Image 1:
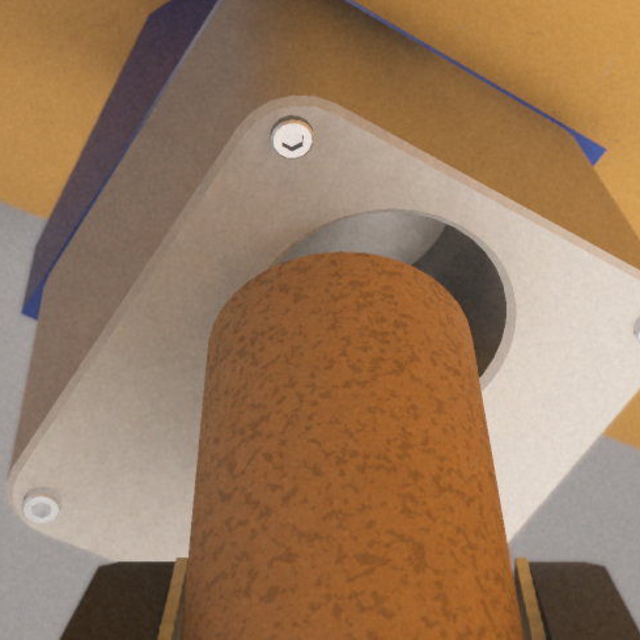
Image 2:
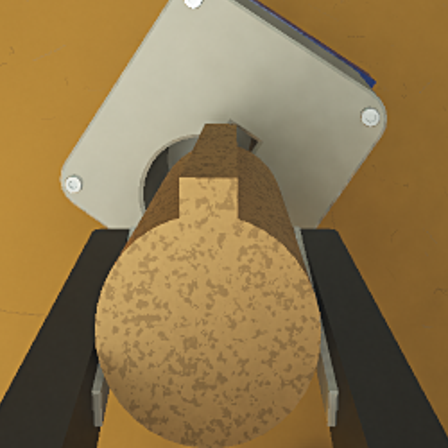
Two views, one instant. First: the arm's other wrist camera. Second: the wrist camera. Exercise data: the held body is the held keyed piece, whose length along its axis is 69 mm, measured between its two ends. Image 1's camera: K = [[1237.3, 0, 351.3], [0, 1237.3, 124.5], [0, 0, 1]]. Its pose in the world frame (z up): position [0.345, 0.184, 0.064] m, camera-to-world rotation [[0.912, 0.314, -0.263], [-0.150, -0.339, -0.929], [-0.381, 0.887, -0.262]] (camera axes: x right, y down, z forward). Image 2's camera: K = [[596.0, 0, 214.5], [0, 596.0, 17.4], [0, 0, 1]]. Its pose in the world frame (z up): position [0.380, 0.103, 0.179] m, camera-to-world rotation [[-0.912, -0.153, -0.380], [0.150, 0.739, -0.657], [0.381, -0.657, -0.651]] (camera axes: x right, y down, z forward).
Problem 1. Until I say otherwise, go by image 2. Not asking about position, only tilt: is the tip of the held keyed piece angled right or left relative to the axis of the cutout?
left
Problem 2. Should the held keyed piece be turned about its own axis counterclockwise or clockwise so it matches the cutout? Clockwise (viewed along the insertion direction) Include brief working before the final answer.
Across its tip, its midline runs from (159, 205) to (281, 207)
Matched to the cutout, that would run from (169, 171) to (271, 241)
So it's rolled about 33° counterclockwise
=> clockwise
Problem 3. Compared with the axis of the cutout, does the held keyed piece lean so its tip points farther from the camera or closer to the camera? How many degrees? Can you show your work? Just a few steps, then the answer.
If it were straight, the held keyed piece would be seen about 21° from end-on
It's seen about 14° from end-on
Its tail end leans 21 - 14 = 7° closer to the camera, so its tip points farther from the camera
=> farther, 7°
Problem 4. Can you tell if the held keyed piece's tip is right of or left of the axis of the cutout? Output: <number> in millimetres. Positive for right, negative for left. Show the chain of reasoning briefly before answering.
Tip at (220, 206), cutout at (201, 197)
Gap along the axis ≈ 5.2 mm
Pushed straight in, it lands at (222, 199)
Its miss has a component of 20.7 px right
Scale that way ≈ 3.82 px/mm
Offset = 20.7 / 3.82 = 5.4 mm
=> 5.4
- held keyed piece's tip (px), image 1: (340, 356)
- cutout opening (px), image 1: (381, 329)
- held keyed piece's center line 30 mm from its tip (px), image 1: (348, 569)
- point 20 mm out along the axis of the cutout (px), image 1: (407, 435)
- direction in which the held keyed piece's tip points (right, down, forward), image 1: [-0.03, -0.53, 0.85]
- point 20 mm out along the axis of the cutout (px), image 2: (188, 227)
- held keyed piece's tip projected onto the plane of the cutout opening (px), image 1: (335, 331)
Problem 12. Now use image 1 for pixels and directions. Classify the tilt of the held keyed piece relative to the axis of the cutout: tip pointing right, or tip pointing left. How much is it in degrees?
right, 6°
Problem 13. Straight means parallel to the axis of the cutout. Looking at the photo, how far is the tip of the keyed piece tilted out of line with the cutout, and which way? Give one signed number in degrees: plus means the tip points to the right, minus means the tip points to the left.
6°
